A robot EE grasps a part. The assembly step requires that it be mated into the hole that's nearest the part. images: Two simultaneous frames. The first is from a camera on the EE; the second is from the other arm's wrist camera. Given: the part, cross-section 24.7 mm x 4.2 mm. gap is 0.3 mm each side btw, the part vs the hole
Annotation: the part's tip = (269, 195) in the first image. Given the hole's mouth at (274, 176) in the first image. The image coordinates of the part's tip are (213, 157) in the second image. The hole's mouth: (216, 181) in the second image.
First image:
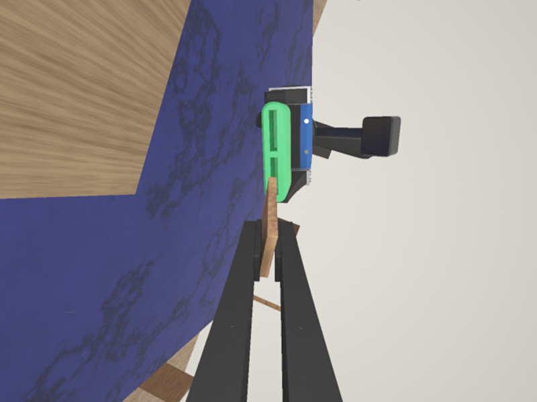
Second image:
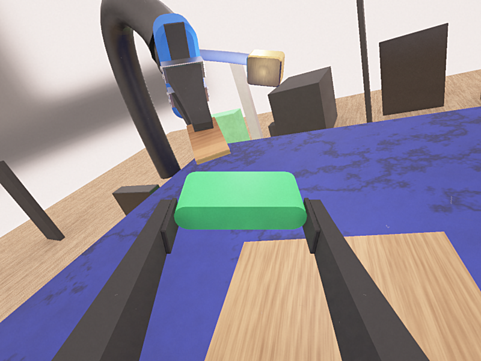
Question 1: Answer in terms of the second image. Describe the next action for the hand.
Swing the part's back end 18.0 degrees right and 4.9 degrees to the far side, pivoting on its tip. Roll it 12.5 degrees counterclockwise, as seen from its back end. Move the part 4.9 mm right. Then slide it straight in.
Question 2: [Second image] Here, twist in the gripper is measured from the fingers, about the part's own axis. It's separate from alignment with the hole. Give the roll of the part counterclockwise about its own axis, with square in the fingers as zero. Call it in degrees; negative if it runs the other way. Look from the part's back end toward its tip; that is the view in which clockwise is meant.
-8.3
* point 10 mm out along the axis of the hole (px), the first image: (271, 180)
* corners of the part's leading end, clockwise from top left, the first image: (268, 176), (276, 177), (269, 213), (262, 212)
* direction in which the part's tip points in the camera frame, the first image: [0.01, -0.56, 0.83]
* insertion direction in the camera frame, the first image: [0.17, -0.30, 0.94]
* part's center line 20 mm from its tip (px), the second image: (207, 141)
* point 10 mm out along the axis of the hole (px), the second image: (218, 173)
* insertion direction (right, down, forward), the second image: [0.00, 0.56, -0.83]
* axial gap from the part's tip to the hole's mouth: 29.0 mm
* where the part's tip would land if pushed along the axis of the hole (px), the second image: (209, 180)
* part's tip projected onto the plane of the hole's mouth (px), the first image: (276, 183)
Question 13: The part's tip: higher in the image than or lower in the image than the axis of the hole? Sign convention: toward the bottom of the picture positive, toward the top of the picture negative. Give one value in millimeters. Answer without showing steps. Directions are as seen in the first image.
4.7
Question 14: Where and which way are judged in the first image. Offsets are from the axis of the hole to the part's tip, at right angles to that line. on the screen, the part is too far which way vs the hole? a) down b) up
a
